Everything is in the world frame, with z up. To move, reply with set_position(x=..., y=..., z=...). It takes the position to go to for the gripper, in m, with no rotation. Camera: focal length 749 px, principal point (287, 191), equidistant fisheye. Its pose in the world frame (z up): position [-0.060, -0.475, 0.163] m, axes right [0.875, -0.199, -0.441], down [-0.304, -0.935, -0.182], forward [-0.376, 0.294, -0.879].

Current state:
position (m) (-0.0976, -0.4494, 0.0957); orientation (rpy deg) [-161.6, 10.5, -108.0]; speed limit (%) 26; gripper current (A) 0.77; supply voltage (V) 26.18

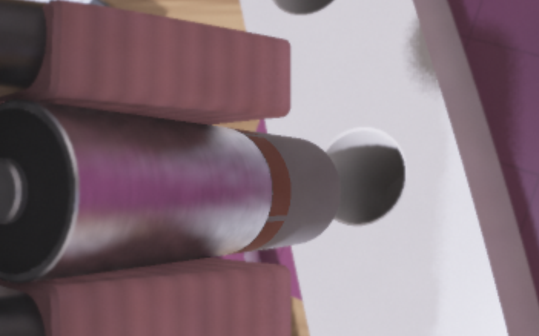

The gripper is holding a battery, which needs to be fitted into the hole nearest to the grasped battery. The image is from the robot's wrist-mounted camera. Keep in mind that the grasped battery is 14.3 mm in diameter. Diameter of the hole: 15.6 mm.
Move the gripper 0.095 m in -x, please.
set_position(x=-0.1926, y=-0.4494, z=0.0957)
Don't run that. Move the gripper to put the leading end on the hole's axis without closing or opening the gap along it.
set_position(x=-0.0953, y=-0.4430, z=0.0957)
